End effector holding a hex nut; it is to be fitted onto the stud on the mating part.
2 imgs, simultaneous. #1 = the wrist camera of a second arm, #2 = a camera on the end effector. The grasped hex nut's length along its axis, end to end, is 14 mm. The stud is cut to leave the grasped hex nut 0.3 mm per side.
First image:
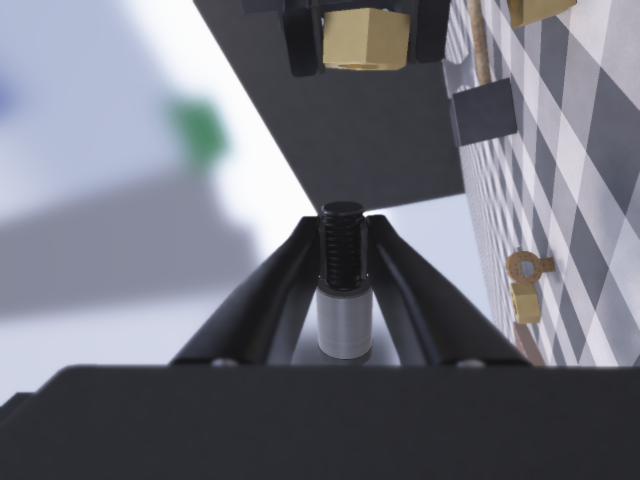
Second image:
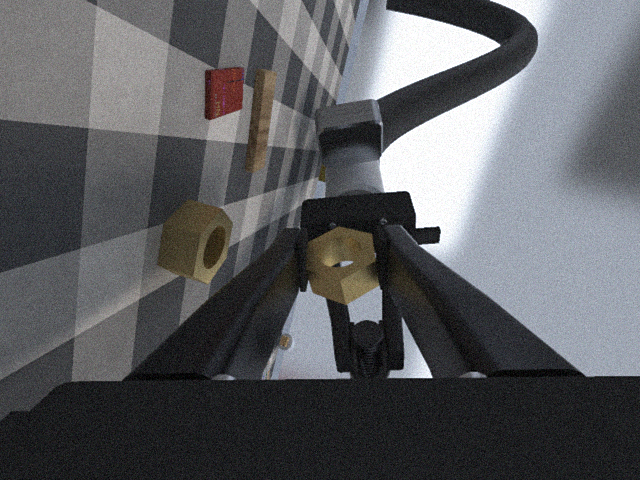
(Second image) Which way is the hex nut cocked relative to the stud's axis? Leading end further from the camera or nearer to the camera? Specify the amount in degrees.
0 deg
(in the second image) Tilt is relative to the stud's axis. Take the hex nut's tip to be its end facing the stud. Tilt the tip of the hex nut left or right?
Left
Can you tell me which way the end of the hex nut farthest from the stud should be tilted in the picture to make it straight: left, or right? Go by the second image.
Right
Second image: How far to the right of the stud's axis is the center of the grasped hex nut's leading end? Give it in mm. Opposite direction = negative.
-7.5
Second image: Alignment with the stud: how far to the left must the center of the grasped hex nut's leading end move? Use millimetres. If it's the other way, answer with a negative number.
-7.5
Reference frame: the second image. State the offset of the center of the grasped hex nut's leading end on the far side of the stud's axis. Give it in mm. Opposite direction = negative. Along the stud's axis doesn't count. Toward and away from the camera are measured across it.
-4.6
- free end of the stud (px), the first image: (342, 206)
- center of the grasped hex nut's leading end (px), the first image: (362, 66)
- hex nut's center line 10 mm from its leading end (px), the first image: (365, 32)
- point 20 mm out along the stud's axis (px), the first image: (341, 151)
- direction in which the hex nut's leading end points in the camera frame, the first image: [-0.04, 0.93, 0.36]
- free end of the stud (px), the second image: (367, 332)
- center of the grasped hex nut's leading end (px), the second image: (345, 275)
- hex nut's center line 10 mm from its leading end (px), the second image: (341, 258)
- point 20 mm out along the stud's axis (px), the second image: (365, 307)
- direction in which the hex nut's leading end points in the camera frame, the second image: [0.19, 0.75, 0.63]
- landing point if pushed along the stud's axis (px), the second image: (352, 341)
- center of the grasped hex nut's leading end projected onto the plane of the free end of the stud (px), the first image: (362, 202)
